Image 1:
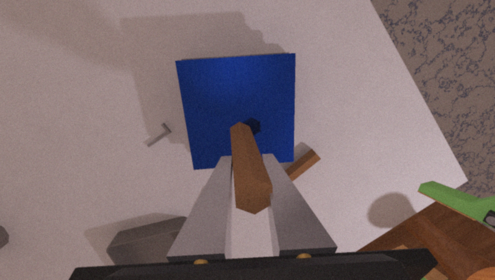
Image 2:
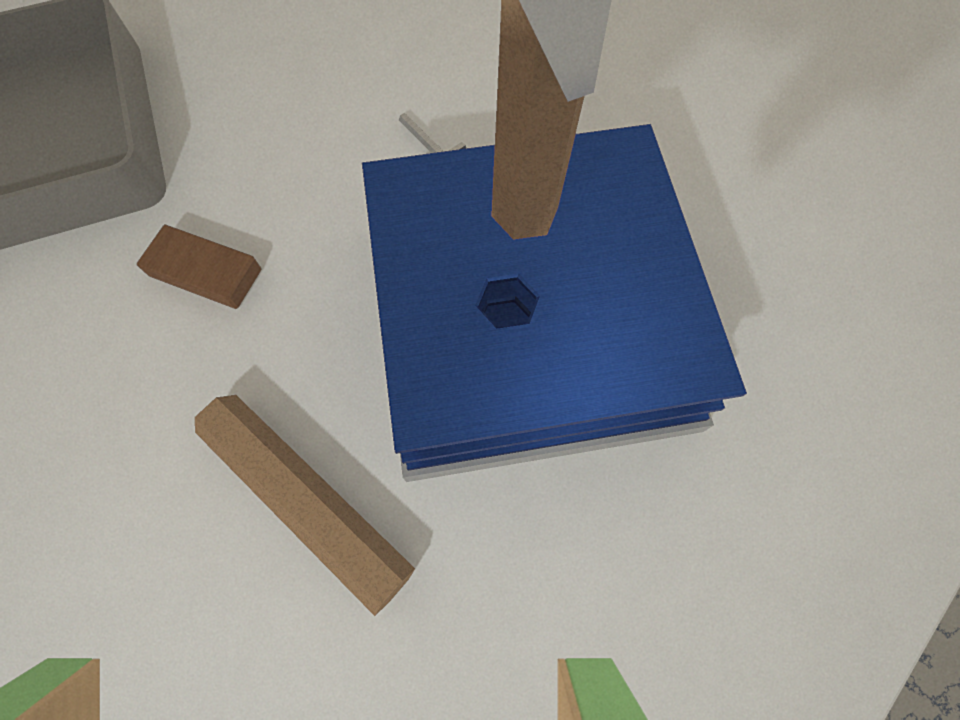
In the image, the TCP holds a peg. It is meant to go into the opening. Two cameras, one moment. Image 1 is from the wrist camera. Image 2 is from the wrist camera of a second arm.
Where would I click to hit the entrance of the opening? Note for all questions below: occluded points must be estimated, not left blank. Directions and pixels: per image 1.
[251, 127]

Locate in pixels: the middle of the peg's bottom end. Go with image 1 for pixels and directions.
[240, 132]

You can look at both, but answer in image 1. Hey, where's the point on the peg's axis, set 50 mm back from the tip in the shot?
[244, 153]

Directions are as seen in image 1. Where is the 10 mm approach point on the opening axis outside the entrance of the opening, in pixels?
[252, 130]

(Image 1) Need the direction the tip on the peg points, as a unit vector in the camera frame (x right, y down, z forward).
[-0.10, -0.34, 0.93]

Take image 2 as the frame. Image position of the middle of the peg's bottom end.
[524, 211]

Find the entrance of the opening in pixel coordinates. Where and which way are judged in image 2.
[507, 300]

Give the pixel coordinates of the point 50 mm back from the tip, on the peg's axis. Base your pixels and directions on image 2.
[542, 89]

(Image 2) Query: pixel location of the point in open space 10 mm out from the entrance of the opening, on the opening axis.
[509, 287]

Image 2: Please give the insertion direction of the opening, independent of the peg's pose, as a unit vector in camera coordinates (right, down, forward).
[0.00, 0.36, 0.93]

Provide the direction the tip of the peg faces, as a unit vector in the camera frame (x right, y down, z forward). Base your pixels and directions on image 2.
[-0.01, 0.32, 0.95]

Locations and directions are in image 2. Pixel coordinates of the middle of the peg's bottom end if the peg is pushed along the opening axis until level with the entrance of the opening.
[517, 267]

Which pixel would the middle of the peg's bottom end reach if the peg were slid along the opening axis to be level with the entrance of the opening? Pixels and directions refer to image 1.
[239, 122]

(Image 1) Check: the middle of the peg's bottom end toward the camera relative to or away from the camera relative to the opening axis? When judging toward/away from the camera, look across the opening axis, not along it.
toward

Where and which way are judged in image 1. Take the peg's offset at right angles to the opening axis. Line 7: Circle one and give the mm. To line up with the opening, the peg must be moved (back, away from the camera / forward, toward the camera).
Back, away from the camera, 8 mm

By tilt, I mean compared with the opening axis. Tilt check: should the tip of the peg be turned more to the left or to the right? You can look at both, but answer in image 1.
right

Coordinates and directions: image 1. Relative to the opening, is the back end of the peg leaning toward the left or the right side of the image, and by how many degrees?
Toward the right side, 2 degrees
